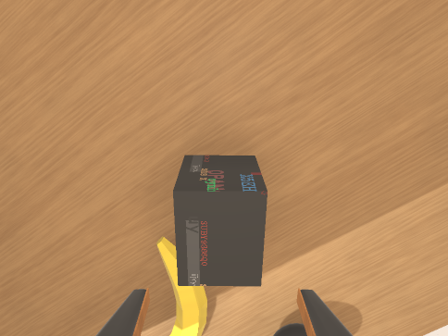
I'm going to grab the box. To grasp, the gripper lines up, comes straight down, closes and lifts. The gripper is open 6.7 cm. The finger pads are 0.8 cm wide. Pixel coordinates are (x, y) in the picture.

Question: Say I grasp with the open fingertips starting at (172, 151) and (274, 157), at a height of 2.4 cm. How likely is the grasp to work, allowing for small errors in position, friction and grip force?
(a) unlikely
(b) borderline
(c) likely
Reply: b
